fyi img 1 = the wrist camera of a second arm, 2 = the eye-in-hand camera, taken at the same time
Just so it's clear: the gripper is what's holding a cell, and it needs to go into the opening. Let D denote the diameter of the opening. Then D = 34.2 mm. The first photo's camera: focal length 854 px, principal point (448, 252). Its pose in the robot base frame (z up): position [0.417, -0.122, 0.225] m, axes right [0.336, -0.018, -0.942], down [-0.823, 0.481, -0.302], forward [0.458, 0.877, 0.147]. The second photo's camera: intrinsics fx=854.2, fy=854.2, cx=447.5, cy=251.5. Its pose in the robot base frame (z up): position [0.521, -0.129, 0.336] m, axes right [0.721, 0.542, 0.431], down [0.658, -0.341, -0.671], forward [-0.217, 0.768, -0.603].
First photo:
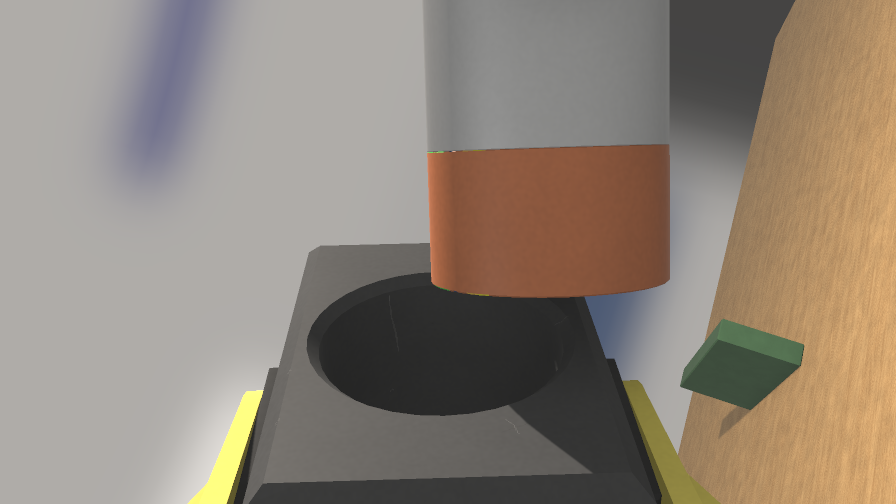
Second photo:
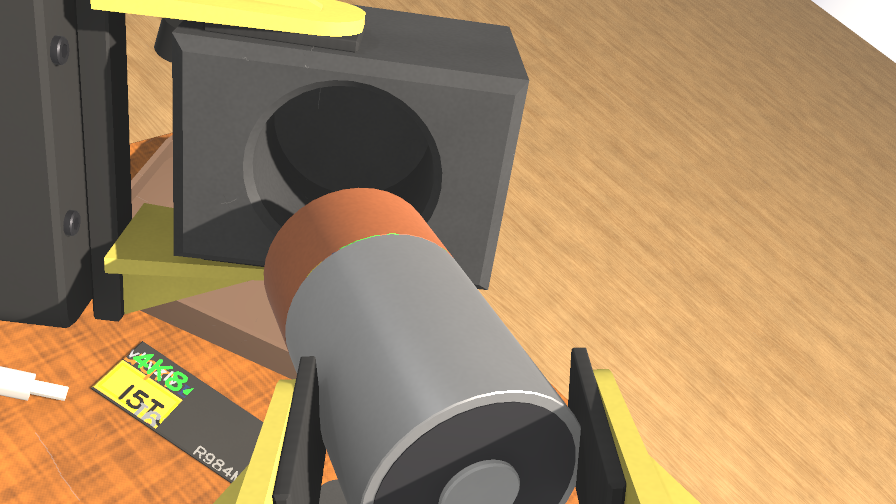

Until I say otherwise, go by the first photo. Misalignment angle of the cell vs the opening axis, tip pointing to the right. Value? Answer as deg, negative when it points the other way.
2
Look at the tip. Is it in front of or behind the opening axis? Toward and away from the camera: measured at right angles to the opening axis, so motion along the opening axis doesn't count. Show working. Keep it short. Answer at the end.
The first photo: tip at (548, 280), opening at (440, 333)
The second photo: tip at (350, 265), opening at (343, 176)
Let g be the gap along the axis, d the offset away from the first photo's camera, and s the offset to the right in the first photo
s ≈ 15.0 mm
In the first photo it looks 7.2 mm out along the axis: 0.85 g + 0.53 d - 0.04 s = 7.2
In the second photo it looks 4.4 mm across the axis (right is positive): 1.0 d = 4.4
Solving: g = 6.4 mm, d = 4.4 mm
Answer: Behind
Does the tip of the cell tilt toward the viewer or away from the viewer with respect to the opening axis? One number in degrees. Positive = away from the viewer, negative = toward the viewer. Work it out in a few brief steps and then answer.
If it were straight, the cell would be seen about 62° from end-on
It's seen about 82° from end-on
Its rear end leans 82 - 62 = 20° away from the viewer, so its tip points toward the viewer
Answer: -20
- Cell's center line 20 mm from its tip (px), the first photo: (546, 136)
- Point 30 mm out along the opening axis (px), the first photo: (436, 128)
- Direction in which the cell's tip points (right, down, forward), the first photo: [0.03, 0.99, 0.11]
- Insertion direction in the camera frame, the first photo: [0.01, 0.90, 0.44]
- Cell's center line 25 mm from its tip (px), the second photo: (391, 339)
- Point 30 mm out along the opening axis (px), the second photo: (328, 253)
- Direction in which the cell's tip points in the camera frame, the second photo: [-0.37, -0.48, 0.79]
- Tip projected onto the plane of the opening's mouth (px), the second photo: (352, 249)
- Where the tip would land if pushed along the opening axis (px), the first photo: (547, 319)
